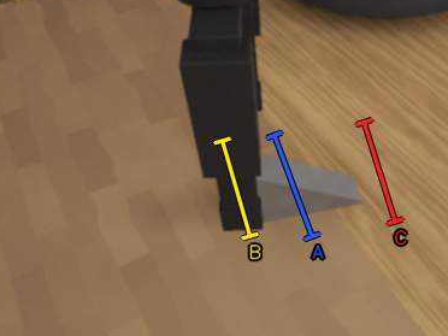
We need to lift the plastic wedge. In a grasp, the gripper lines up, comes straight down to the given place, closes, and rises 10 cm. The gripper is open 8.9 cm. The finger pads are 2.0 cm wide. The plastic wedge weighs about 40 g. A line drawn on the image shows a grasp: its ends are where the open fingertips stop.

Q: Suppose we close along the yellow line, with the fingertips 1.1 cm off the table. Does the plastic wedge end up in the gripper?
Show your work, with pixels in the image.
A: Open fingertips: (222, 140) and (250, 236)
Way in: clear.
The fingers overlap it by 3.4 cm from their tips.
They meet a corner or a slope.
That's too steep for friction to hold.
Answer: No.
